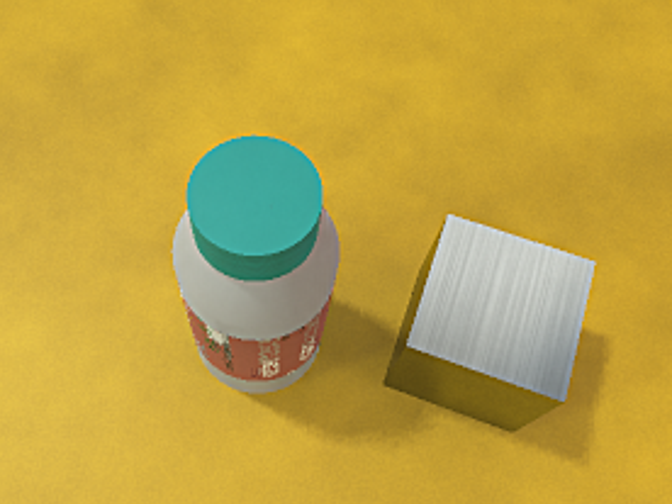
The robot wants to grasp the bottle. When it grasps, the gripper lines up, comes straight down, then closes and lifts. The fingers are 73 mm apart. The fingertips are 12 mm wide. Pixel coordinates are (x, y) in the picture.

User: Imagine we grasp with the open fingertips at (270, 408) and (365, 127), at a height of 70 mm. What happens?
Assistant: It slips out of the fingers as they lift.
